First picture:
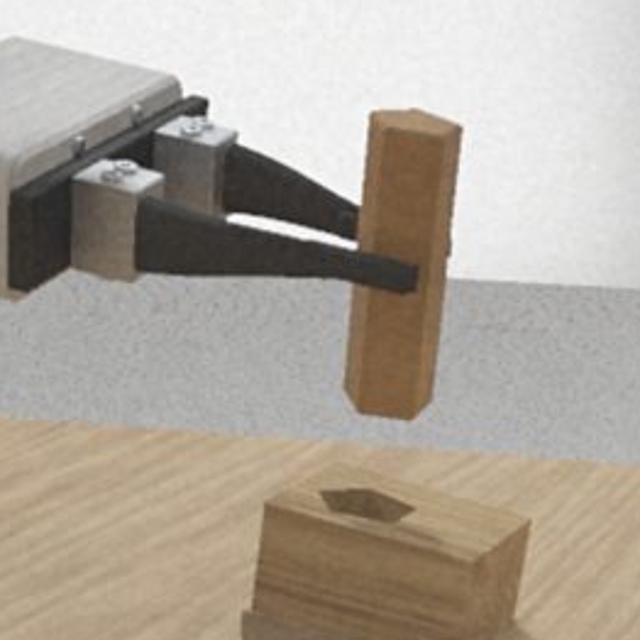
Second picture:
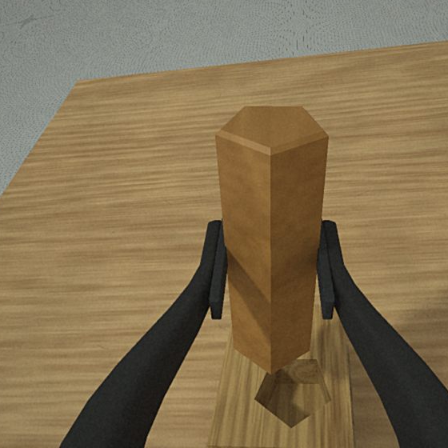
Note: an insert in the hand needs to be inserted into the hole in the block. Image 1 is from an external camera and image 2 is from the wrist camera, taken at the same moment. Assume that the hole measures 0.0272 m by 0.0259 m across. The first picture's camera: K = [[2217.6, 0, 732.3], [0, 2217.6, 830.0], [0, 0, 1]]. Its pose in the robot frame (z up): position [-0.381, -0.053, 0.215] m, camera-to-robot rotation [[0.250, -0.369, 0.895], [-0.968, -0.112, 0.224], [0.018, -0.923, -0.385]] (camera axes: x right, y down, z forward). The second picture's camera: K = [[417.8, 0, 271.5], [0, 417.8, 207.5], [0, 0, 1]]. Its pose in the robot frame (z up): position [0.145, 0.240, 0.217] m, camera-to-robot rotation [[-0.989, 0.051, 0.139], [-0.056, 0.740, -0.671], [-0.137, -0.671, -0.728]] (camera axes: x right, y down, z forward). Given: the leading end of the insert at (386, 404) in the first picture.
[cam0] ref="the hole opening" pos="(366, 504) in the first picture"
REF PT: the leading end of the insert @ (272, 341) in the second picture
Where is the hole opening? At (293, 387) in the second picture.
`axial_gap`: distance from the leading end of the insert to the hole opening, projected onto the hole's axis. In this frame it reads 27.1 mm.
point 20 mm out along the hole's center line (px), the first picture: (376, 433)
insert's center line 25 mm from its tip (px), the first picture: (396, 314)
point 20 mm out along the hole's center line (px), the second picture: (287, 354)
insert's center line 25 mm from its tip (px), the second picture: (272, 287)
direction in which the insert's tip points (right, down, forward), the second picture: [0.00, 0.81, 0.59]
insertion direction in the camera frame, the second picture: [0.12, 0.80, 0.58]
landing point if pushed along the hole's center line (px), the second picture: (281, 387)
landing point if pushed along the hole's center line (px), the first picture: (372, 500)
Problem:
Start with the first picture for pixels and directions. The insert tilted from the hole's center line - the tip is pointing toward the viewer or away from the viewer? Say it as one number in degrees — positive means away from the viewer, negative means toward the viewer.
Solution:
7
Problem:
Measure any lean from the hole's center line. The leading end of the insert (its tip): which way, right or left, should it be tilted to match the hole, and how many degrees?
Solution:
Left, 2°
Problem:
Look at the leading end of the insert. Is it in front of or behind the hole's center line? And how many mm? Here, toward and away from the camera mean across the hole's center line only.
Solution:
3.9 mm behind
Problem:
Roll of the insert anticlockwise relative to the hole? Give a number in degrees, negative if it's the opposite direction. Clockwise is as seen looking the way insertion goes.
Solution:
3
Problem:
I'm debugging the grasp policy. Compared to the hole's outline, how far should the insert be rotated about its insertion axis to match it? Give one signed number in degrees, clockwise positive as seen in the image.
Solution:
3°
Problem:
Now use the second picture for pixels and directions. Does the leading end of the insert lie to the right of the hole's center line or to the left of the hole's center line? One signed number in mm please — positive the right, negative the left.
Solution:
-4.1
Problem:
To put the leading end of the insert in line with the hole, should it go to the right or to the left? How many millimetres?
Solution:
4.1 mm right
